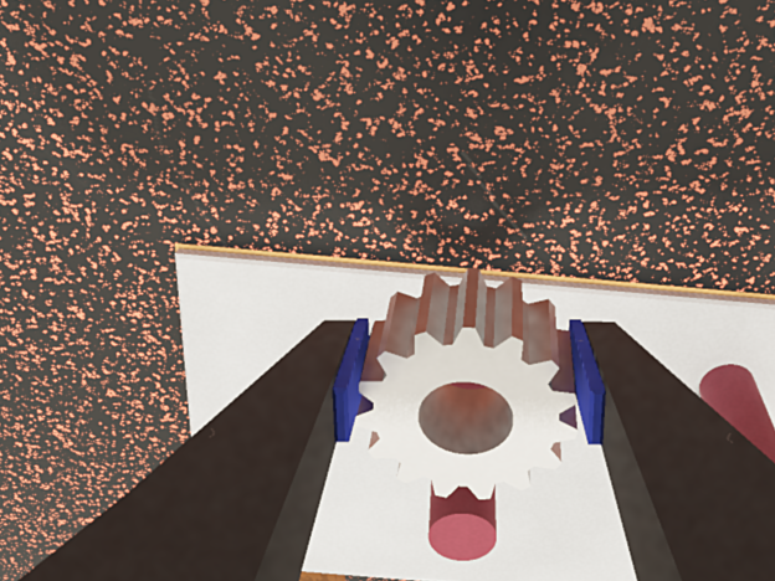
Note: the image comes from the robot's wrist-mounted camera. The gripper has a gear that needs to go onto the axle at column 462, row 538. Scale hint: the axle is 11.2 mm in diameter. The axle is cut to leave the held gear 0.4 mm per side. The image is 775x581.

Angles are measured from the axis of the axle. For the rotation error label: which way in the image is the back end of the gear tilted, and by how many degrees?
Left, 3°
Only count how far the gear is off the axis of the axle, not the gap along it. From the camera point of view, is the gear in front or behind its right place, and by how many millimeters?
In front, 39 mm
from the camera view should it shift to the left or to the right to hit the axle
to the left
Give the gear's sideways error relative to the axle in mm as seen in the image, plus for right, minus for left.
+1 mm
